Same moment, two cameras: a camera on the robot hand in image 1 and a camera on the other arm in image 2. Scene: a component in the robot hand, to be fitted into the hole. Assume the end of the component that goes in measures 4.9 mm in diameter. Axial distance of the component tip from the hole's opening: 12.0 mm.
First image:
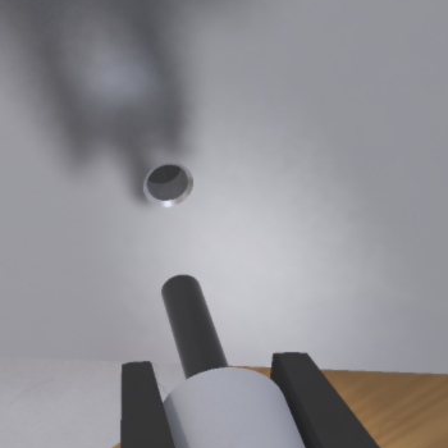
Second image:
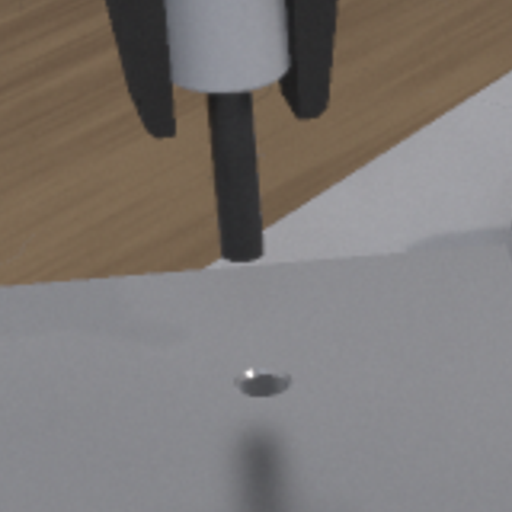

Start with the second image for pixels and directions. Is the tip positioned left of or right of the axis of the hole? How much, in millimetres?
1.0 mm left
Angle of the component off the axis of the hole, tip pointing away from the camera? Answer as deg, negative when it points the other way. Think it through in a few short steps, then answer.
Tip at [242, 253]
20 mm back along its center line: [227, 79]
If it were straight, that would be at [227, 79]
The difference has a component of 0.5 px farther from the camera
At about 3.55 px/mm, that's 0.5 / 3.55 = 0.1 mm
Its back end leans asin(0.1 / 20) = 0° that way
Answer: 0
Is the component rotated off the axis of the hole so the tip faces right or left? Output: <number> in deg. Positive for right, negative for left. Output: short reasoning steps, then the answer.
Tip at [242, 253]
20 mm back along its center line: [227, 79]
If it were straight, that would be at [227, 79]
The difference has a component of 0.2 px left
At about 9.41 px/mm, that's 0.2 / 9.41 = 0.0 mm
Its back end leans asin(0.0 / 20) = 0° that way
Answer: 0
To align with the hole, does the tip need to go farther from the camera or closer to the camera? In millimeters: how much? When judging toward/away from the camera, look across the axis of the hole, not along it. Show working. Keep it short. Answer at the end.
The second image: tip at [242, 253], hole at [262, 382]
The first image: tip at [180, 290], hole at [168, 185]
Let g be the gap along the axis, d the offset away from the second image's camera, and s the offset to the right in the second image
s ≈ -1.0 mm
In the second image it looks 14.4 mm out along the axis: 0.88 g + 0.48 d = 14.4
In the first image it looks -3.0 mm across the axis (right is positive): -0.49 d - 0.87 s = -3.0
Solving: g = 12.1 mm, d = 7.9 mm
Answer: 7.9 mm closer
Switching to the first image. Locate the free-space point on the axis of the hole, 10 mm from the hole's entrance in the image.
[183, 226]
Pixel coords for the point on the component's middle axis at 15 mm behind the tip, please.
[207, 374]
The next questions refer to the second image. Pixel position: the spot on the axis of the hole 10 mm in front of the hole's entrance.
[256, 301]
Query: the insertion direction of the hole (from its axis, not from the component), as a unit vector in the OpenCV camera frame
[0.01, 0.78, 0.62]
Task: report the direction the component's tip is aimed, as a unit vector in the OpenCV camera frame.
[0.01, 0.79, 0.62]
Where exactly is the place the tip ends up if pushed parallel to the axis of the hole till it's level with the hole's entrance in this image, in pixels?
[250, 349]
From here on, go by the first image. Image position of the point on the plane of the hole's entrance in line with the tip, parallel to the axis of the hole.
[163, 236]
